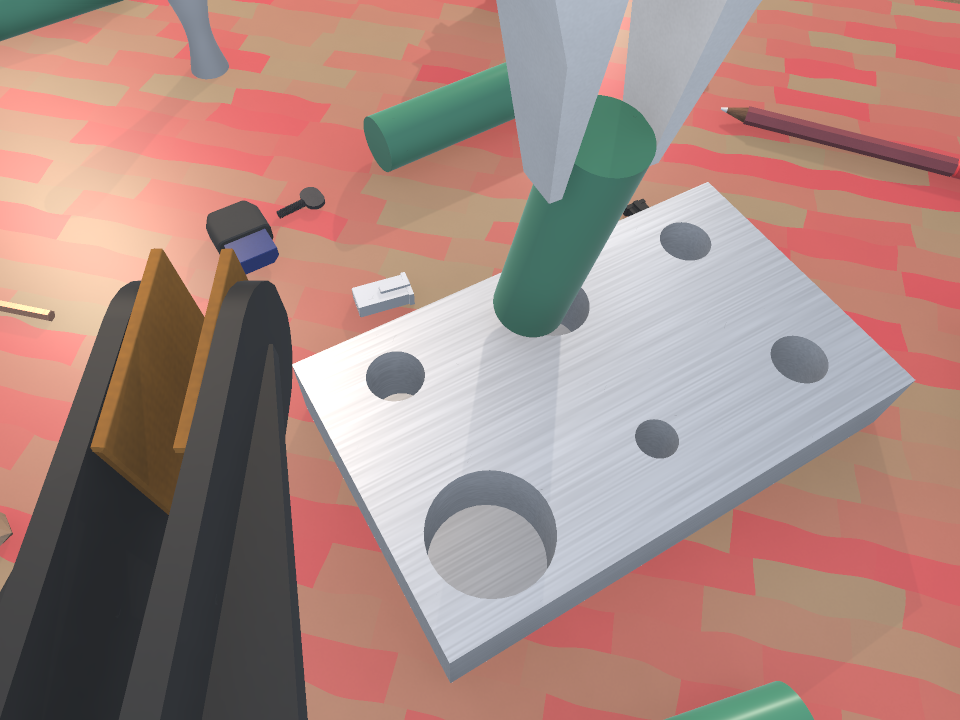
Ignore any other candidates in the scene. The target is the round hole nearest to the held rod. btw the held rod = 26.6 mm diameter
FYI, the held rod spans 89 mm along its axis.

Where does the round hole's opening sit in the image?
(550, 303)

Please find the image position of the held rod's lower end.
(529, 304)

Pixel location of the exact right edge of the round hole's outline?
(589, 309)

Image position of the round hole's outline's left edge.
(511, 298)

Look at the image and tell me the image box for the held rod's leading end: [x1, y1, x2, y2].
[493, 272, 564, 337]

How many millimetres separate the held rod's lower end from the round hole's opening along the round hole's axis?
5.3 mm

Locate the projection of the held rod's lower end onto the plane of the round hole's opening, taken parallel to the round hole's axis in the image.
(528, 313)

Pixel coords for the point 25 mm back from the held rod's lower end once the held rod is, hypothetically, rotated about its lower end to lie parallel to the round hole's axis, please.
(535, 258)

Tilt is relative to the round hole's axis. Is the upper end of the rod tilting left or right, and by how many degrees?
Right, 9 degrees

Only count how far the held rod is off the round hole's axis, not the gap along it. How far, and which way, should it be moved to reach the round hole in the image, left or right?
7.7 mm right

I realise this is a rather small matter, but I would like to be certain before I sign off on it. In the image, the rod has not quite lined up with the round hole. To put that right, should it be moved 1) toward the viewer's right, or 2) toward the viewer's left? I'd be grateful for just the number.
1

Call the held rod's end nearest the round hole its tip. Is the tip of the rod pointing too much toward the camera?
No

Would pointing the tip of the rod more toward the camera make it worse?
No

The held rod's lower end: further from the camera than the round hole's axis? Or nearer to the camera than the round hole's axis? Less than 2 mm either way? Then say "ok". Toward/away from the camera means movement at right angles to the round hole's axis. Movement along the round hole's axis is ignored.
Nearer

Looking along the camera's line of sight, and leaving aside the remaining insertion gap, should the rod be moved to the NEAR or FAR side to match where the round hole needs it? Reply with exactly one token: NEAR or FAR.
FAR
